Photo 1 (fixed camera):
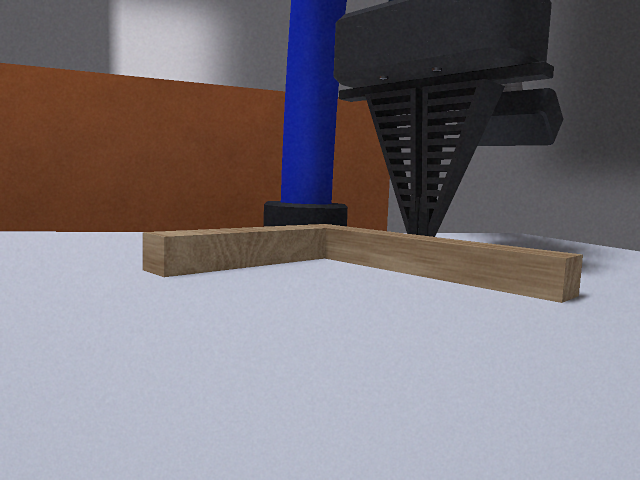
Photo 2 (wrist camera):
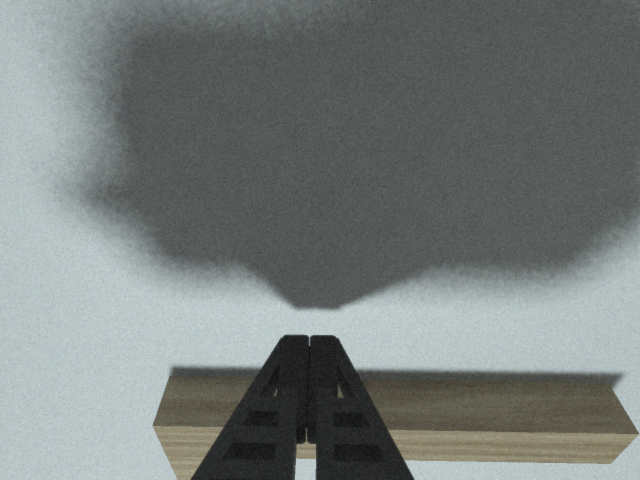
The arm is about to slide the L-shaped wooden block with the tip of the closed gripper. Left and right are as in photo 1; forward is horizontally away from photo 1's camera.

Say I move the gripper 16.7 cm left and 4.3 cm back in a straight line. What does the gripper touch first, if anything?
The L-shaped wooden block
